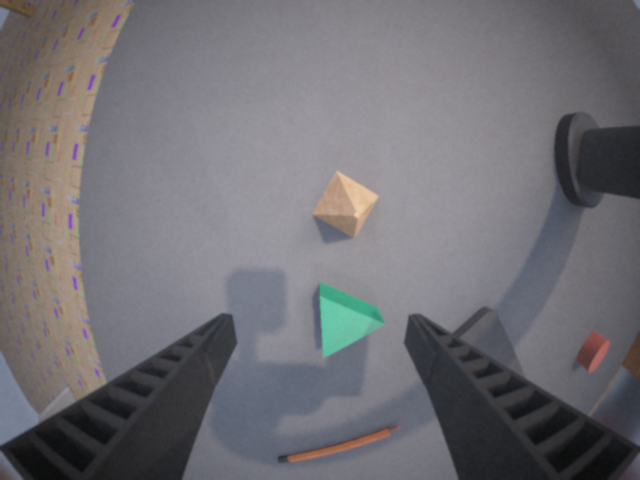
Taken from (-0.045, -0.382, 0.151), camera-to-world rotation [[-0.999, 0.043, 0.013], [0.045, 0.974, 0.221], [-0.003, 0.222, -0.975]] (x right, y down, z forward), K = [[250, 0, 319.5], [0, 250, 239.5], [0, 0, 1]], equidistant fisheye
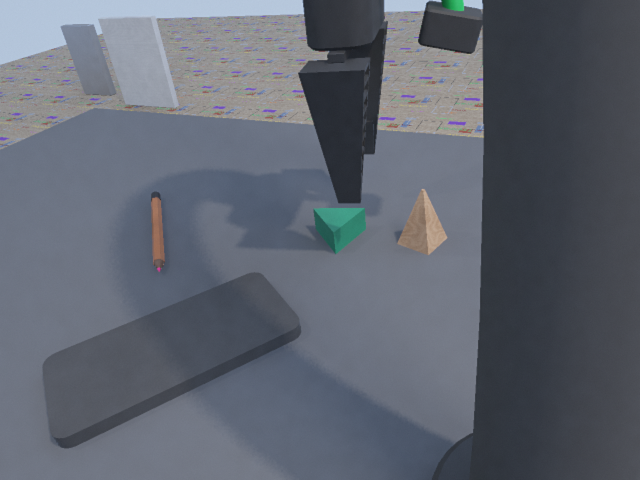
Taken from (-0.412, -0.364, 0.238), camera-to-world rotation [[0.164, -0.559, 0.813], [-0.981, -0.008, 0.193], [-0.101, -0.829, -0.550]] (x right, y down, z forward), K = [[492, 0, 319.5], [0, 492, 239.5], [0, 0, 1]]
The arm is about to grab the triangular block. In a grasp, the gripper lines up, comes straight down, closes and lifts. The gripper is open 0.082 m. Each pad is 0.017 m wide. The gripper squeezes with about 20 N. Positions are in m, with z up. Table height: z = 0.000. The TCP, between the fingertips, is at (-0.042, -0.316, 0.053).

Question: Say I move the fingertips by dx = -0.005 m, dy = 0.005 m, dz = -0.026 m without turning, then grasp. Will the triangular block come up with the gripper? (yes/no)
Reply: no

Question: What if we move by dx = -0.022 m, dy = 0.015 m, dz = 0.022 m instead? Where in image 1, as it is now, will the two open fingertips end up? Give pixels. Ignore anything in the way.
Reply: (276, 385) and (457, 372)

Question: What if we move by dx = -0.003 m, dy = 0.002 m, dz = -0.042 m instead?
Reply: (261, 295) and (390, 295)

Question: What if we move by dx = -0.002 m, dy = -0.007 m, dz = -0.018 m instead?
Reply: (246, 299) and (400, 299)

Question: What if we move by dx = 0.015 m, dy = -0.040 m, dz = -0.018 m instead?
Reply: (208, 241) and (371, 241)

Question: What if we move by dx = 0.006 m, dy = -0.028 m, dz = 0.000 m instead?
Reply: (213, 276) and (399, 277)

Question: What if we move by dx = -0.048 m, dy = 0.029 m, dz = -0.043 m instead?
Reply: (332, 329) and (445, 322)

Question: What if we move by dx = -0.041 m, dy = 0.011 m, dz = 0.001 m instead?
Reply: (321, 349) and (472, 335)
